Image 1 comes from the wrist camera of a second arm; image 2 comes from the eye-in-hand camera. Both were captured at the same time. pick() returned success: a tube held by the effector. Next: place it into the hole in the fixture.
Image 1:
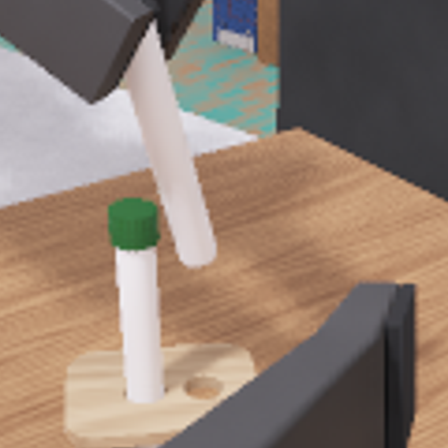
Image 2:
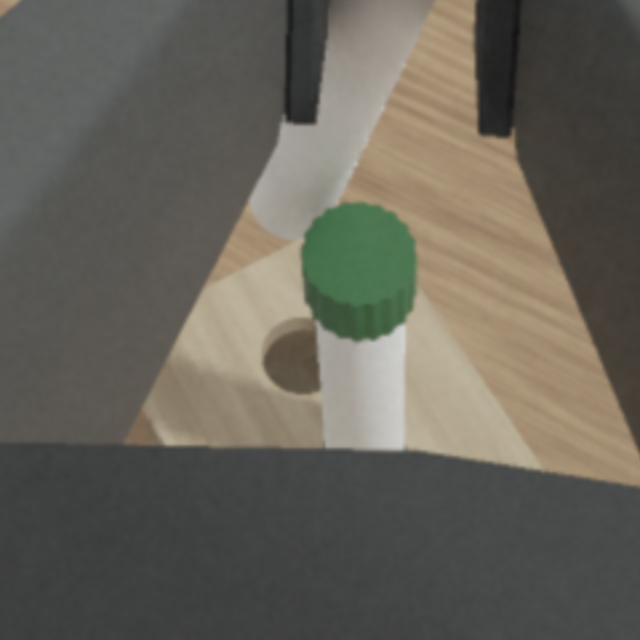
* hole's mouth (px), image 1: (203, 387)
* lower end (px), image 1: (199, 256)
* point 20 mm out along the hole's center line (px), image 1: (201, 317)
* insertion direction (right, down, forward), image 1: [-0.05, 0.83, 0.55]
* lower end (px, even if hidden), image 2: (290, 202)
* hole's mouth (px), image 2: (302, 355)
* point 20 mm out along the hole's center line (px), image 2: (295, 276)
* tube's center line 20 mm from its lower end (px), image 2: (322, 126)
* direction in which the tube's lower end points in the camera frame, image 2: [-0.06, 0.50, 0.86]
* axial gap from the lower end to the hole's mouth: 36.2 mm
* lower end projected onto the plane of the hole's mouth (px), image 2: (303, 355)
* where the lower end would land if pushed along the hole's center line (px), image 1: (203, 387)
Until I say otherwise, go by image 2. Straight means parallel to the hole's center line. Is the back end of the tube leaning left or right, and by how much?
Right, 10°
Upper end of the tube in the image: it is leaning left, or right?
right
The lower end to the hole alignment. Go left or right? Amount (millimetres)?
0.1 mm left
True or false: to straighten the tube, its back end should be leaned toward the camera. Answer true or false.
false
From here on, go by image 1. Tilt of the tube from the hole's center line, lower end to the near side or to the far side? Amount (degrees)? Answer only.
6° to the far side
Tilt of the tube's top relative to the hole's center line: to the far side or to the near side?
near side
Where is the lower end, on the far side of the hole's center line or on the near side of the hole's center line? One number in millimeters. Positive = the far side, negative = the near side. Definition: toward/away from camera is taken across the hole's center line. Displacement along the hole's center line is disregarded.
-0.1
